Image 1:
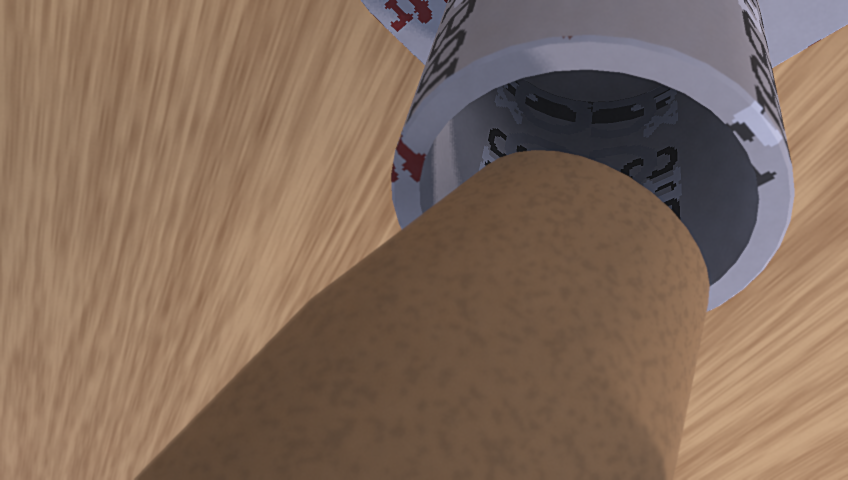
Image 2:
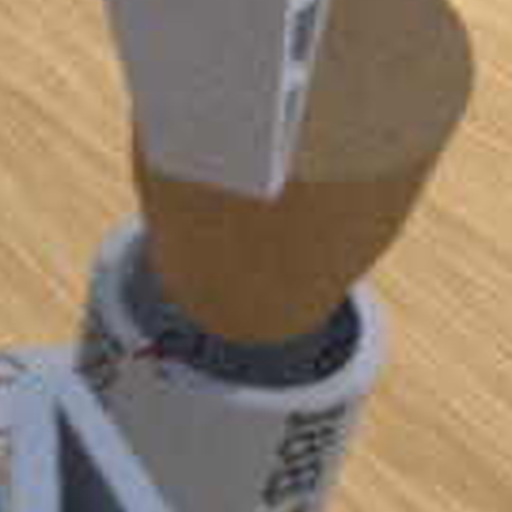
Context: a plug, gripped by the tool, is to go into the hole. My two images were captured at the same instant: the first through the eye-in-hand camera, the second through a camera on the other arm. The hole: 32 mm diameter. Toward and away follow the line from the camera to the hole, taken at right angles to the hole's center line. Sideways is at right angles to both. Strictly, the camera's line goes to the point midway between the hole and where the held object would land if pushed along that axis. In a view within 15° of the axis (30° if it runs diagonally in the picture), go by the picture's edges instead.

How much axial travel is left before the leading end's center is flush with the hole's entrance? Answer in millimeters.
6 mm

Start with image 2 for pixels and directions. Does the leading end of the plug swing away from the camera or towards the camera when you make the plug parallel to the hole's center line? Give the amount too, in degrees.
Towards, 20.9°

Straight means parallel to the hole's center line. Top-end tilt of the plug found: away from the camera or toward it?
The top end is tilted 20.9° toward the camera.

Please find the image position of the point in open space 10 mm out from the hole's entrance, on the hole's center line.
(253, 235)

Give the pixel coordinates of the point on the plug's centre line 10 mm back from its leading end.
(256, 214)

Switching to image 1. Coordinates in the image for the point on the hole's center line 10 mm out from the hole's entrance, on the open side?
(575, 287)

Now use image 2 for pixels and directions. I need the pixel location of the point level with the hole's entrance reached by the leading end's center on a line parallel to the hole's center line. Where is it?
(235, 294)

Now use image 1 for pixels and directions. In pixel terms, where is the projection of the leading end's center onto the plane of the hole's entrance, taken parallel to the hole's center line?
(581, 211)

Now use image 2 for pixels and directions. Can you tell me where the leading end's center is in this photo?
(246, 256)

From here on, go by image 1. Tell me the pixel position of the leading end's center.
(577, 258)

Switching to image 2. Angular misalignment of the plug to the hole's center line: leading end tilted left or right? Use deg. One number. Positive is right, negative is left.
1.1

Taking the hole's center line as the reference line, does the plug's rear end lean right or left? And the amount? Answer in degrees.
Left, 1.1°

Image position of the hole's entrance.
(236, 294)

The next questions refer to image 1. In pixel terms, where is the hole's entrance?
(581, 212)
